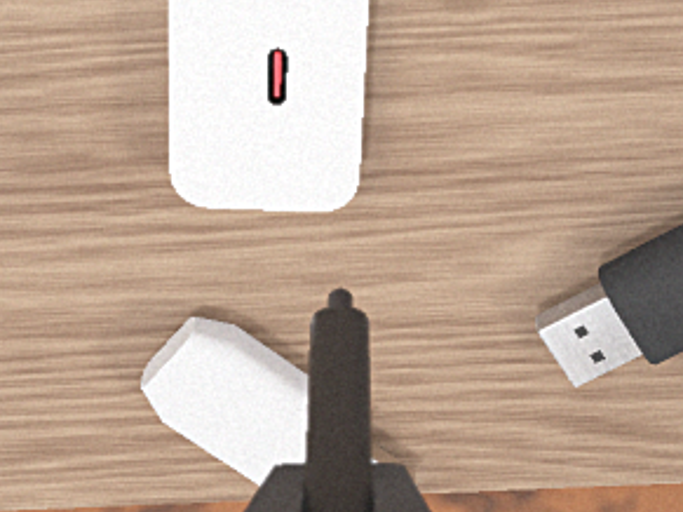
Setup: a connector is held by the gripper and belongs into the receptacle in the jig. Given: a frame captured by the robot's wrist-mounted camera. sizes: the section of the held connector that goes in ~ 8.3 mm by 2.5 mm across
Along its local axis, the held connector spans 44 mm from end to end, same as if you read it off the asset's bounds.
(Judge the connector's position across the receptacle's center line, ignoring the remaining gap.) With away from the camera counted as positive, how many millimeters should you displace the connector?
1.4 mm
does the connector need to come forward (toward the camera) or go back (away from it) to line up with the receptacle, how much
back, 1.4 mm
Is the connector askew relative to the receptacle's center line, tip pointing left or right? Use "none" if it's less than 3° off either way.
none
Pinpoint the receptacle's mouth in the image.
(277, 76)
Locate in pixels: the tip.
(340, 322)
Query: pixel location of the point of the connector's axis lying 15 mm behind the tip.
(339, 416)
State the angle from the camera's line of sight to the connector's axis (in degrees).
33°
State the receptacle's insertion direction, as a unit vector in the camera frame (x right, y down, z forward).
[0.00, -0.41, 0.91]
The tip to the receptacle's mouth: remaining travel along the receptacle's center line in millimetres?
61.6 mm
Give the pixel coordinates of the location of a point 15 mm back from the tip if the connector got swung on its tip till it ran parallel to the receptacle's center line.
(339, 416)
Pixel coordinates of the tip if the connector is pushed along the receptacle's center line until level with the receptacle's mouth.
(343, 71)
